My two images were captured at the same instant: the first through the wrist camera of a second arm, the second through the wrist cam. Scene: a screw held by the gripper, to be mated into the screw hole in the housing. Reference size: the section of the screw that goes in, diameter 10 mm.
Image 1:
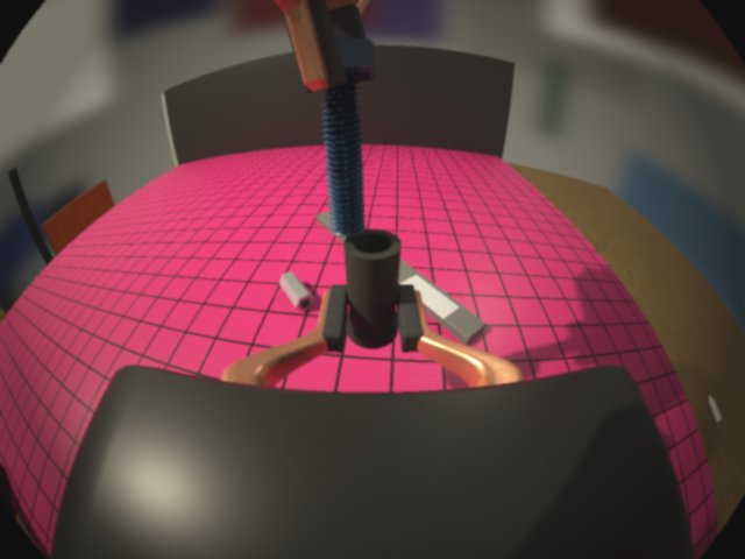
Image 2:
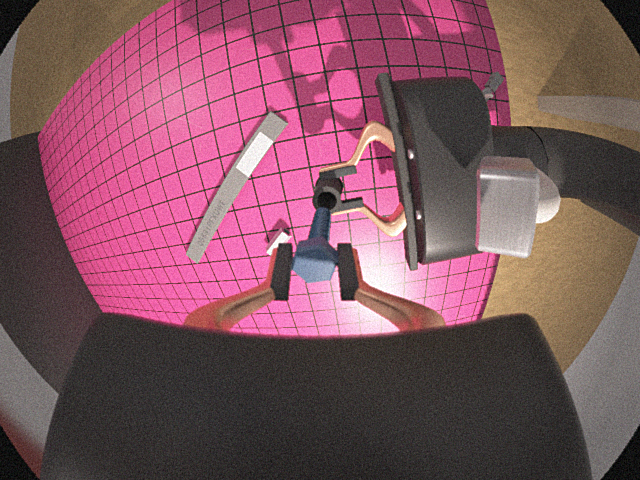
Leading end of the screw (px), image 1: (348, 229)
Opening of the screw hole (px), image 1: (372, 242)
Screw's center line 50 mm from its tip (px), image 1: (339, 45)
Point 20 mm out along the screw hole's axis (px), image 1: (372, 173)
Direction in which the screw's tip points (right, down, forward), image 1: [0.01, 0.78, 0.63]
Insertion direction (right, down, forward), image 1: [0.00, 0.77, 0.64]
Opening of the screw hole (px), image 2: (326, 201)
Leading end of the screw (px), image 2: (322, 215)
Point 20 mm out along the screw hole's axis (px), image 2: (324, 213)
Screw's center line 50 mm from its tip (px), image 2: (313, 266)
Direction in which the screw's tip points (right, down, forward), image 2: [0.08, -0.45, 0.89]
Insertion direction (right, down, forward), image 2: [0.07, -0.44, 0.89]
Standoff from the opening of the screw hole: 2.2 mm
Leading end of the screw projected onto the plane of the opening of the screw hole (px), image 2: (323, 214)
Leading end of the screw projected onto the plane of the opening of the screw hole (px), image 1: (348, 235)
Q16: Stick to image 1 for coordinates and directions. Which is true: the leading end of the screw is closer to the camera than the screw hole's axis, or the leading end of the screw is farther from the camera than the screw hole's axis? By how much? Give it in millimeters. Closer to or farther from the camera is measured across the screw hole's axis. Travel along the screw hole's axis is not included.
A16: Farther, 4.2 mm
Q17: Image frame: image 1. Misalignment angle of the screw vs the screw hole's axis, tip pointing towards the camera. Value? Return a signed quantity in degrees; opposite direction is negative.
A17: 0
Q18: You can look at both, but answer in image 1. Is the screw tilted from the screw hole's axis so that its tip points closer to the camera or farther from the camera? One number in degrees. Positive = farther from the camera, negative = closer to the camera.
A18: 0
